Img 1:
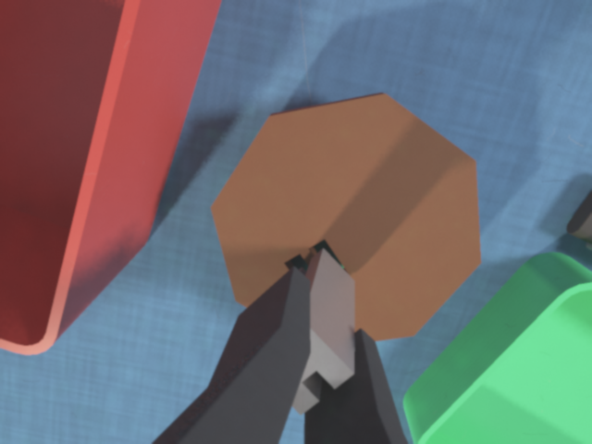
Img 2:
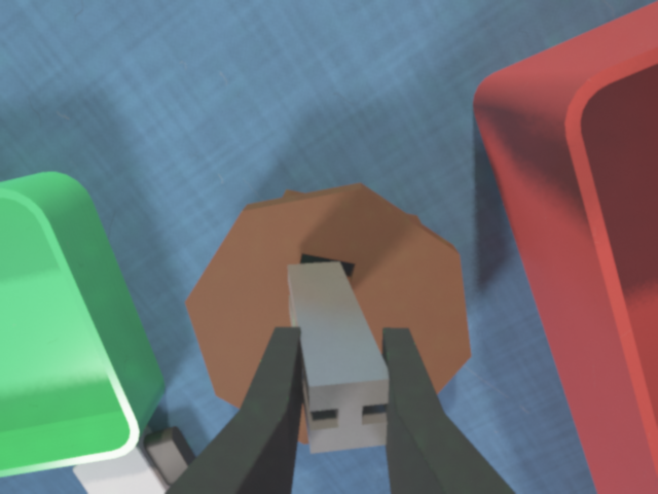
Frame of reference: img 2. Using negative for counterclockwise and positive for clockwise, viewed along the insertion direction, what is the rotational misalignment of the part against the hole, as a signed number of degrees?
-12°

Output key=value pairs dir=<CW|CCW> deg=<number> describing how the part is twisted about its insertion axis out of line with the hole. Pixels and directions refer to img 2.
dir=CCW deg=12

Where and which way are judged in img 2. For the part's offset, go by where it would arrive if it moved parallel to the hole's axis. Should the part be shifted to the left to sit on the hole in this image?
No

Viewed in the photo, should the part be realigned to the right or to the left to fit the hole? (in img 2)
Right

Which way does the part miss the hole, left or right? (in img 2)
left

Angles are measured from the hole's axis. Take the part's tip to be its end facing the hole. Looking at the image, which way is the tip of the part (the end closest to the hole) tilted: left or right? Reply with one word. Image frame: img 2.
left
